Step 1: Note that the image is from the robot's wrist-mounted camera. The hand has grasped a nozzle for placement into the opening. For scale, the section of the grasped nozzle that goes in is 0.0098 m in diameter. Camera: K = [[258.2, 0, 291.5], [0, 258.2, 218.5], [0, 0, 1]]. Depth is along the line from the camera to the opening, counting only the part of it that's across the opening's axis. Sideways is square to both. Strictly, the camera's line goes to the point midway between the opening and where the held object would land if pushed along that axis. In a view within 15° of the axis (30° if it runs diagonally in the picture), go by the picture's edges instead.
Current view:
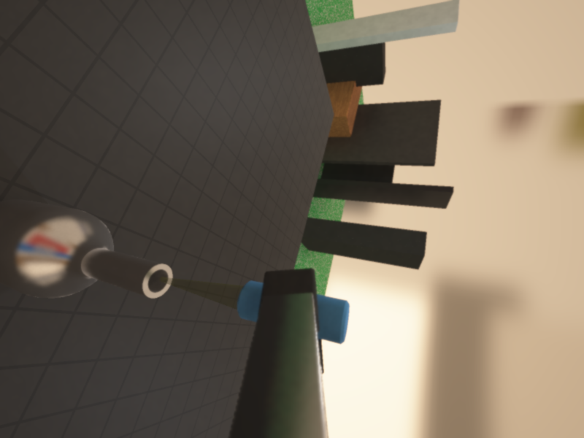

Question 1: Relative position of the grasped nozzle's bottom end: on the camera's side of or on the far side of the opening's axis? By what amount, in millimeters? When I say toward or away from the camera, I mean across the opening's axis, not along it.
0.9 mm to the far side
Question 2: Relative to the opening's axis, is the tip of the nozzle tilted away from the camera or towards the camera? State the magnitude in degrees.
3° towards
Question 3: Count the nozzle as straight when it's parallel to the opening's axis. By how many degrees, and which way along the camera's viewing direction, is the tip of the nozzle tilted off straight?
3° toward the camera
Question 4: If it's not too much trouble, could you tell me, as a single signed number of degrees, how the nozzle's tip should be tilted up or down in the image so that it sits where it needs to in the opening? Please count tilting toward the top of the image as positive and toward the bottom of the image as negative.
+2°
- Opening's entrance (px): (158, 280)
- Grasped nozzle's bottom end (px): (161, 279)
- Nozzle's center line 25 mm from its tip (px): (206, 289)
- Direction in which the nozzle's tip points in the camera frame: [-0.94, -0.10, 0.33]
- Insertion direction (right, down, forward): [-0.91, -0.12, 0.40]
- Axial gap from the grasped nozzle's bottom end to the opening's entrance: 0.2 mm
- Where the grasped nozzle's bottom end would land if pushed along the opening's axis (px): (161, 279)
